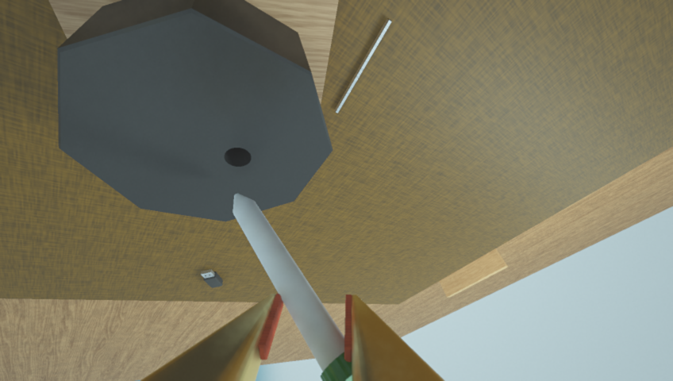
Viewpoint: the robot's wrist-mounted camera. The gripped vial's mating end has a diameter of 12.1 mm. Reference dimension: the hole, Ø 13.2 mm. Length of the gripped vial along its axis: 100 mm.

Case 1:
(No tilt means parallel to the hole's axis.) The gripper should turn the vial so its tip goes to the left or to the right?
So the tip goes to the right.
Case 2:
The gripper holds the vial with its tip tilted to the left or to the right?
The tip is tilted to the left.
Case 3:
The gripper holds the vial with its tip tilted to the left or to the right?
The tip is tilted to the left.
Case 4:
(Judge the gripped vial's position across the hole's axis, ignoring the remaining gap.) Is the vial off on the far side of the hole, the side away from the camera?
Yes
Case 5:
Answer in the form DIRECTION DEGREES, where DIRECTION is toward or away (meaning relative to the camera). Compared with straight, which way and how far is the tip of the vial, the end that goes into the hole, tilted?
away 9
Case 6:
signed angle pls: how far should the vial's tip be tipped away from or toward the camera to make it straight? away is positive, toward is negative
-9°
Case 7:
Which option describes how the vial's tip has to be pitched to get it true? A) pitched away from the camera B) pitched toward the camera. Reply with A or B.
B
